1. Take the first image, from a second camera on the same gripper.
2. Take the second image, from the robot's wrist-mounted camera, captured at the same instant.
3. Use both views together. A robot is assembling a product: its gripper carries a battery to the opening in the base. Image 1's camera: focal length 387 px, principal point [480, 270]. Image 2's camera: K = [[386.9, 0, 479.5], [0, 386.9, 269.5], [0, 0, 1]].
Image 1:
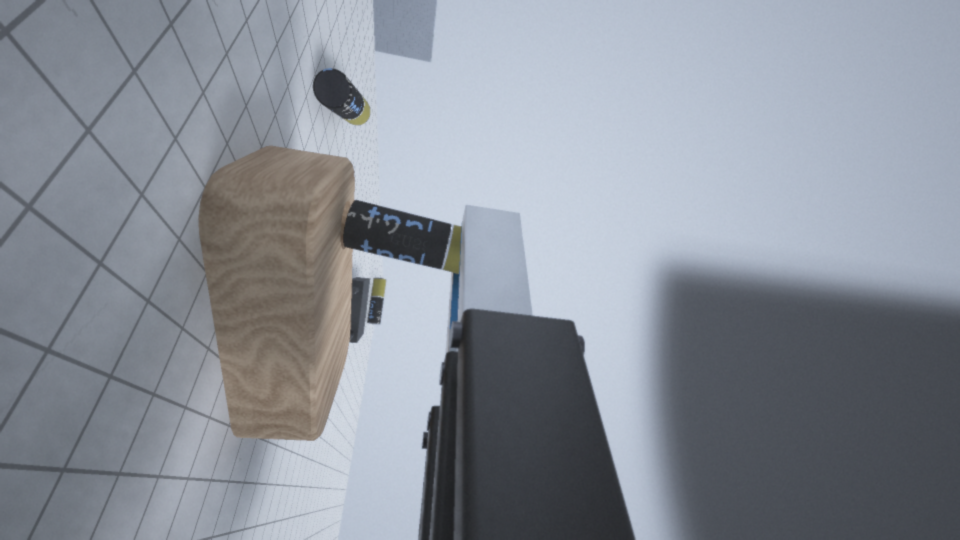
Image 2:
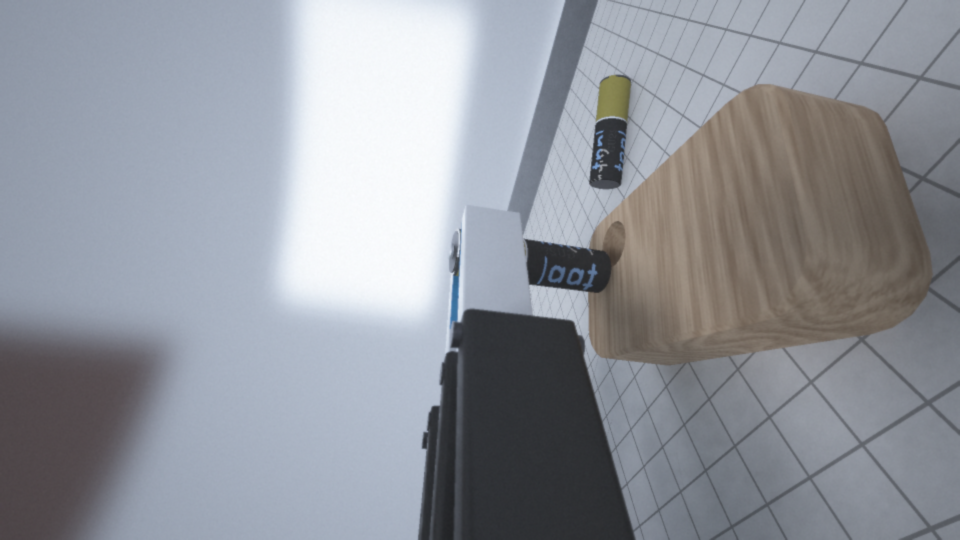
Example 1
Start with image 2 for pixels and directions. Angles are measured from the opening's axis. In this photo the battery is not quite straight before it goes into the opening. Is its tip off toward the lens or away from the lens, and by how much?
Away from the lens, 6°

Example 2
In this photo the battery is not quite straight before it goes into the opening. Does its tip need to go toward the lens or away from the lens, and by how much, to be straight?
Toward the lens, 6°

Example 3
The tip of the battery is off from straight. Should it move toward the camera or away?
toward

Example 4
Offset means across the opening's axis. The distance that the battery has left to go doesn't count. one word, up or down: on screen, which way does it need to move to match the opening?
up
